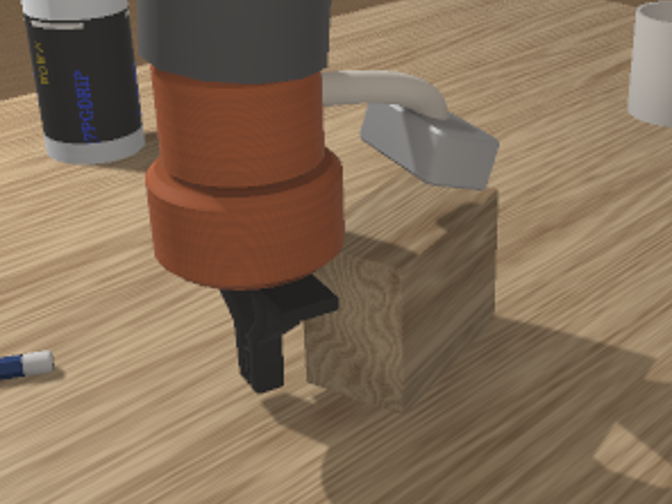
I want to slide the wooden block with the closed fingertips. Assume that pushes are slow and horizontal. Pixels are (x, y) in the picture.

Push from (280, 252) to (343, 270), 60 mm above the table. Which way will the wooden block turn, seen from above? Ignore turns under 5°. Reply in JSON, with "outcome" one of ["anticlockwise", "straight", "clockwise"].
{"outcome": "anticlockwise"}

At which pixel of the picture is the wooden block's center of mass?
(404, 284)

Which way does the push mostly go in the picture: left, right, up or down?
right
